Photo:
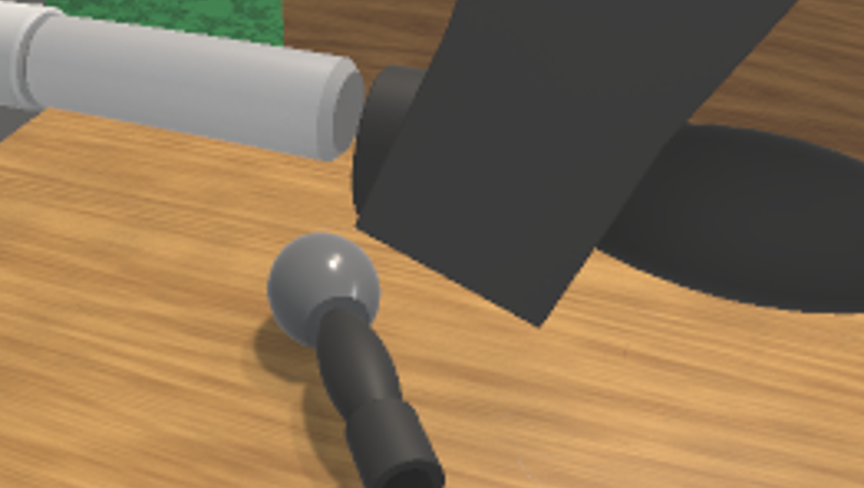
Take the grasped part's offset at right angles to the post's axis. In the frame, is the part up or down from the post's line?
It's down from the line in the frame.
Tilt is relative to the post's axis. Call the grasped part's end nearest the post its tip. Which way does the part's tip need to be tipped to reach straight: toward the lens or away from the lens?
Away from the lens, by 3°.
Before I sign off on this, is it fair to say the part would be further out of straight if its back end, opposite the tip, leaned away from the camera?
Yes
